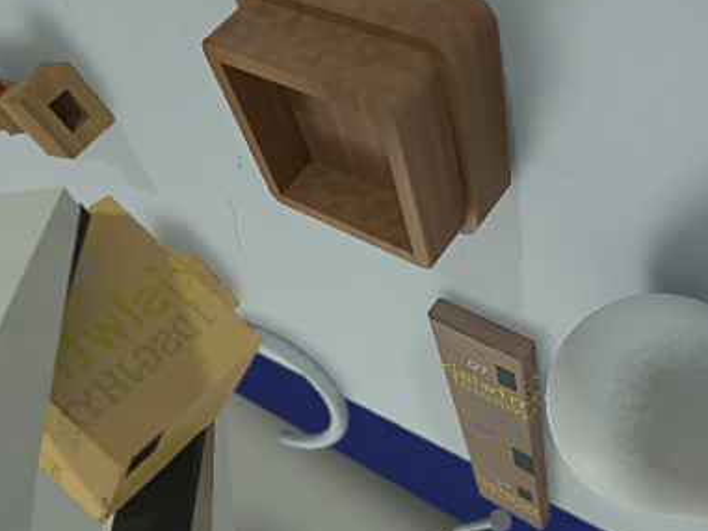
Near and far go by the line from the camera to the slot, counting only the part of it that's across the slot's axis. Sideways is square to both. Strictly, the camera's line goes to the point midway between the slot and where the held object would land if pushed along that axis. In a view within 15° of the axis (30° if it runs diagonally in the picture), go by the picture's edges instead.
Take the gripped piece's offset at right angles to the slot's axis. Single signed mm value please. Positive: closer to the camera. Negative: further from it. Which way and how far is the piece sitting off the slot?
-4.9
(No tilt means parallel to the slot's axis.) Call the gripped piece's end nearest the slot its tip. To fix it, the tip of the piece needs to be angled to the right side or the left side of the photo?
It needs to be angled to the left side.
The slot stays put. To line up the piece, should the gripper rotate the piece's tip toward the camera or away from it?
Rotate the tip 14° toward the camera.
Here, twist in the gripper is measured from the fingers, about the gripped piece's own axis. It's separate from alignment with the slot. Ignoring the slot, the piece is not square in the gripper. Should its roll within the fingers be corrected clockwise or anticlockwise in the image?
Anticlockwise
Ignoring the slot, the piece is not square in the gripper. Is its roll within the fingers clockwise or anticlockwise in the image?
Clockwise
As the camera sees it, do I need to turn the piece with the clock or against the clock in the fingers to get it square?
against
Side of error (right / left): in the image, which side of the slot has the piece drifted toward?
Left
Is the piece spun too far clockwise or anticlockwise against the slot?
clockwise
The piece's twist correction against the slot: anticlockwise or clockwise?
The twist correction is anticlockwise.
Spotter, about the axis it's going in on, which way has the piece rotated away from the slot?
Clockwise
